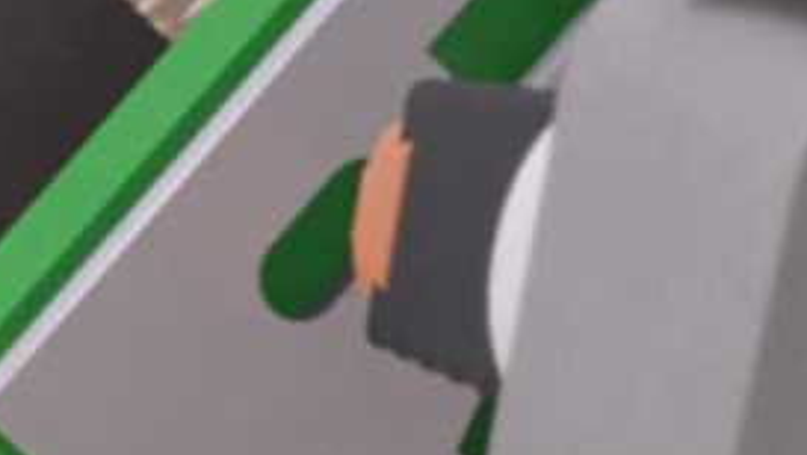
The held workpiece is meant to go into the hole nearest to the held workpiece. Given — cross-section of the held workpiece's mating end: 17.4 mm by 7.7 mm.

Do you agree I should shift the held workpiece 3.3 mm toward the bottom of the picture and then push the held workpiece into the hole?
No. Tilt the held workpiece's tail end 5 degrees toward the top of the picture and 5 degrees to the far side, pivoting on its leading end. Twist it 36 degrees clockwise, as seen from its tail end. Then make that move, and push it straight in.
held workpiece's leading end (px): (380, 206)
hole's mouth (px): (332, 240)
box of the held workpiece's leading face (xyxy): [353, 156, 406, 255]
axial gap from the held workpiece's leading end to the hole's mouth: 11.1 mm
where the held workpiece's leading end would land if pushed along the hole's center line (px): (332, 206)
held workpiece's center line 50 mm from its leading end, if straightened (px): (672, 203)
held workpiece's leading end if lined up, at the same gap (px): (379, 241)
